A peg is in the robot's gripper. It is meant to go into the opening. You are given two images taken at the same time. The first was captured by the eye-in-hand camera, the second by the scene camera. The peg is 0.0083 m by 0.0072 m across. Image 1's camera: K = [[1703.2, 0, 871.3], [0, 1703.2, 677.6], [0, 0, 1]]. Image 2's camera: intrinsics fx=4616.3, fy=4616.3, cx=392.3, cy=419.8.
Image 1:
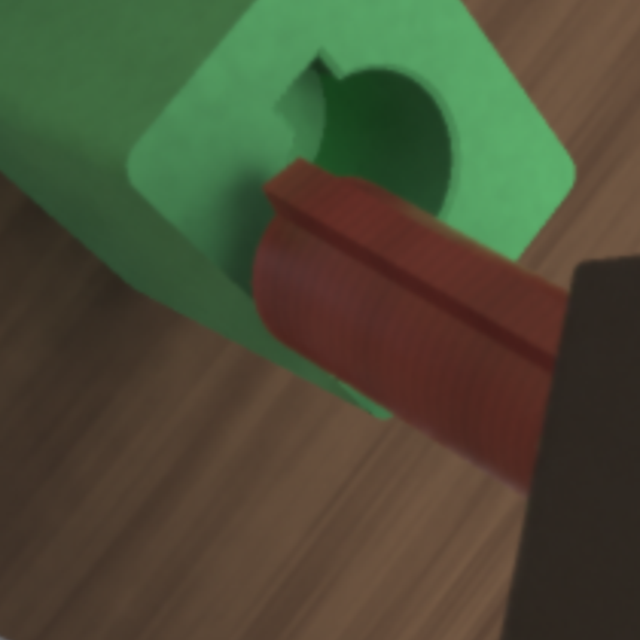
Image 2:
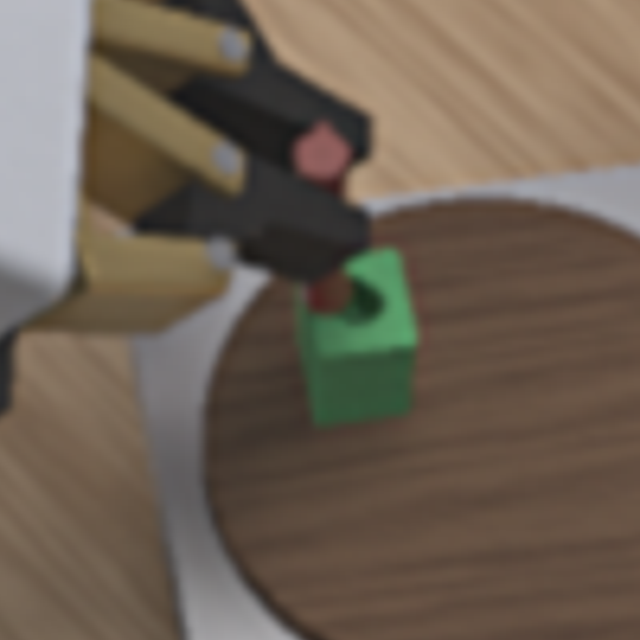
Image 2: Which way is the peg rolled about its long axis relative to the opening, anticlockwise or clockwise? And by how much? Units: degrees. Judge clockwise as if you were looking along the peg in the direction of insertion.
12° clockwise
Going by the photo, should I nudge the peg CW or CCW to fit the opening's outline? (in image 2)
Nudge it 12° CCW.
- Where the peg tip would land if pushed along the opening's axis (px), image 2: [325, 303]
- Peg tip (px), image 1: [332, 266]
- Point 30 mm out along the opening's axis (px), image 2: [363, 181]
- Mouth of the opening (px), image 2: [357, 302]
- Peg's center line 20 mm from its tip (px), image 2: [324, 224]
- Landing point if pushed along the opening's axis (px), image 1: [297, 250]
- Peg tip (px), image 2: [326, 294]
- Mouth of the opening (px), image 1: [377, 172]
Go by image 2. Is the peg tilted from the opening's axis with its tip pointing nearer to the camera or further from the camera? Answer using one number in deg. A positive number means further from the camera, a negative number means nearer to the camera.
5
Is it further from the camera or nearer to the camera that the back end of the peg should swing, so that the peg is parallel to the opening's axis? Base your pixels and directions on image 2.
Further
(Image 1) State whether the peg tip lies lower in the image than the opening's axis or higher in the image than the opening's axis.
Lower
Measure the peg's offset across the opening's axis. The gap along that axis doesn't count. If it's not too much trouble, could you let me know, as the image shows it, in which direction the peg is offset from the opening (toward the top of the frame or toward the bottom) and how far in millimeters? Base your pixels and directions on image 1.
Toward the bottom of the frame, 4 mm
